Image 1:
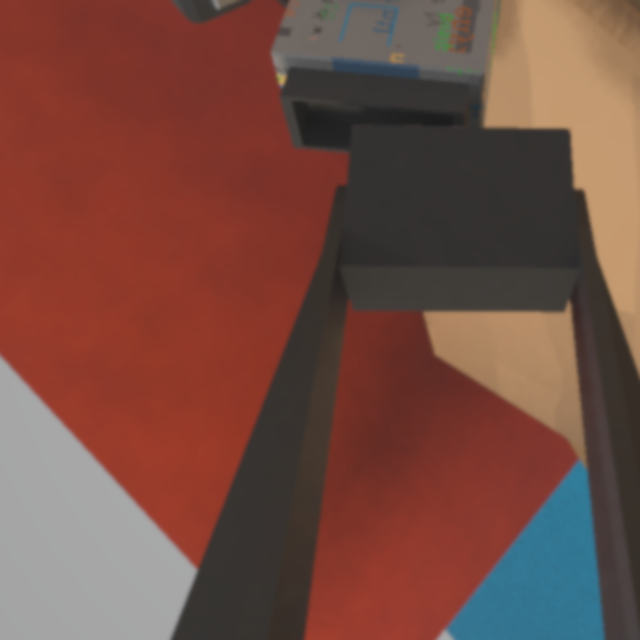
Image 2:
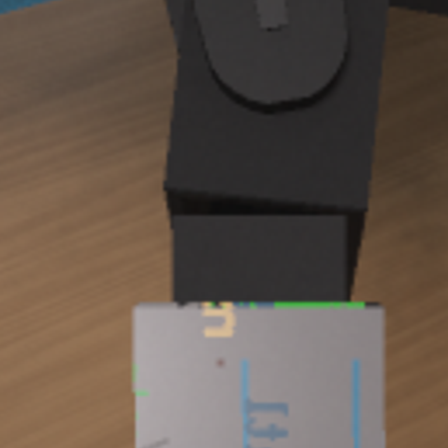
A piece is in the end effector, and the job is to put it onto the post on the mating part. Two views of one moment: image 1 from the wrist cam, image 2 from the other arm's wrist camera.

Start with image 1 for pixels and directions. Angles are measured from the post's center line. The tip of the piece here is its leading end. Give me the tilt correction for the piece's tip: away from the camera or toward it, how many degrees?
Away from the camera, 5°

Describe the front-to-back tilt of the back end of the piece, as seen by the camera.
Leaning away from the camera

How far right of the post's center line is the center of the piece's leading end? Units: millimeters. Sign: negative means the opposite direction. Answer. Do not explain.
19.4

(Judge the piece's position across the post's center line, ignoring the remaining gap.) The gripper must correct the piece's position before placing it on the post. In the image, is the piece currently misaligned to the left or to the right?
To the right
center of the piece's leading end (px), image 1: (461, 155)
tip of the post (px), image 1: (375, 131)
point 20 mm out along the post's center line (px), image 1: (358, 204)
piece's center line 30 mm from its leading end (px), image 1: (460, 281)
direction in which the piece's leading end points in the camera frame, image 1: [-0.01, -0.89, 0.46]
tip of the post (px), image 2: (258, 262)
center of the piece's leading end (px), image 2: (265, 268)
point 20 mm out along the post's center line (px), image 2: (257, 81)
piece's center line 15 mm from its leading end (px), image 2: (277, 151)
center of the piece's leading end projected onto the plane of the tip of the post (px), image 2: (265, 299)
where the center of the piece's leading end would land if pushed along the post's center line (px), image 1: (463, 142)

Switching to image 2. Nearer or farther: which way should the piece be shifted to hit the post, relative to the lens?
Nearer

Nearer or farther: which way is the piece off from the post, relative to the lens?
Farther
